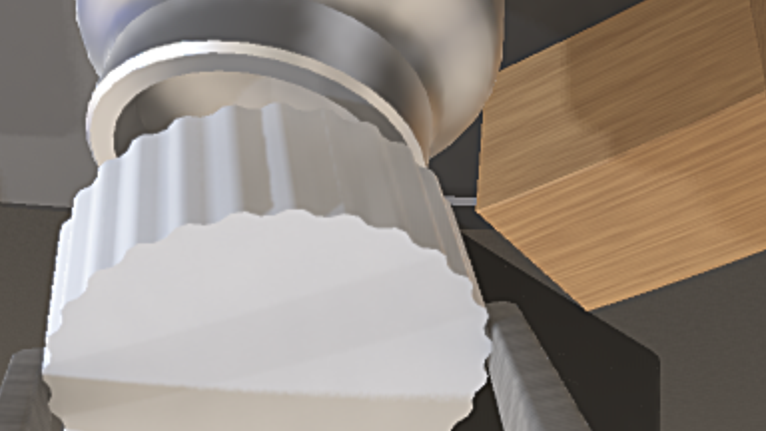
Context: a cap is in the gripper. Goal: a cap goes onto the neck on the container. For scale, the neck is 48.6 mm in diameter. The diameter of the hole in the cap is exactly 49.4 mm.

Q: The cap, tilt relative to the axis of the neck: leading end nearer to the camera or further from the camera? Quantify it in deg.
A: Further, 18°
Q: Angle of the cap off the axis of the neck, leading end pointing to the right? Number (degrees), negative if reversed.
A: -12
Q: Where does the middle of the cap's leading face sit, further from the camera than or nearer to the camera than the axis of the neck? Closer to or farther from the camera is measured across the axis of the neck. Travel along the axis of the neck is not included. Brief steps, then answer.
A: Leading end at x=258, y=270, neck at x=250, y=170
Gap along the axis ≈ 12.2 mm
Pushed straight on, it lands at x=275, y=200
Its miss has a component of 23.5 px further from the camera
Scale that way ≈ 4.15 px/mm
Offset = 23.5 / 4.15 = 5.7 mm
Answer: Further
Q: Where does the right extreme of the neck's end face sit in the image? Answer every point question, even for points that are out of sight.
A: x=412, y=207
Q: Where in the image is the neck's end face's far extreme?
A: x=231, y=256
